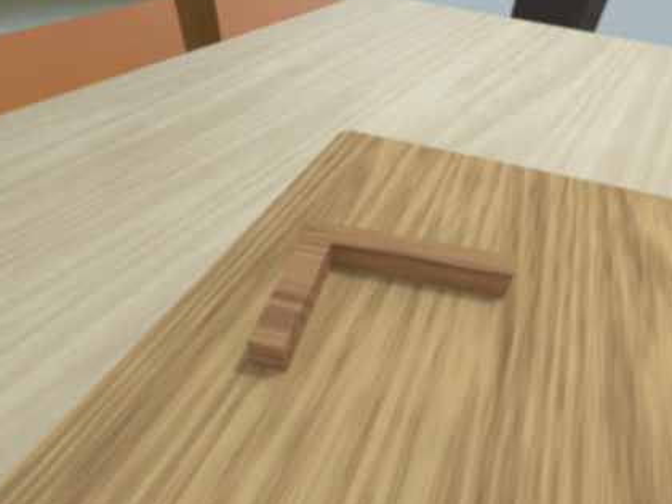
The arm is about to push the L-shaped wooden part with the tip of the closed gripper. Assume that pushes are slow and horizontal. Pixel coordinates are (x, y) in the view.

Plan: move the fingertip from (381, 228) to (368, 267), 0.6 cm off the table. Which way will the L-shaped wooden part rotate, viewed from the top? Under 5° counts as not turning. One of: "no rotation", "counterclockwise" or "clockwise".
no rotation
